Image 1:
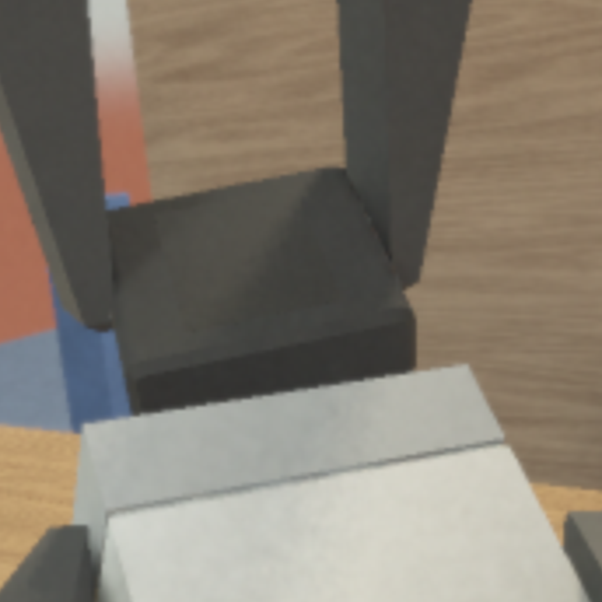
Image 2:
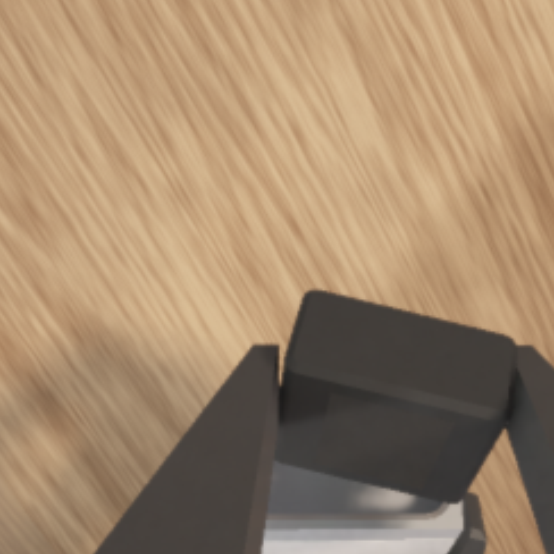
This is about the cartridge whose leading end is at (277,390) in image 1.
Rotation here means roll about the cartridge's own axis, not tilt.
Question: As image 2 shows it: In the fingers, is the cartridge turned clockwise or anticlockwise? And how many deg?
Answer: Clockwise, 11°
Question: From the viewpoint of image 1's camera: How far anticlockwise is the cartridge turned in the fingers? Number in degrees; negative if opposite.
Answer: 11
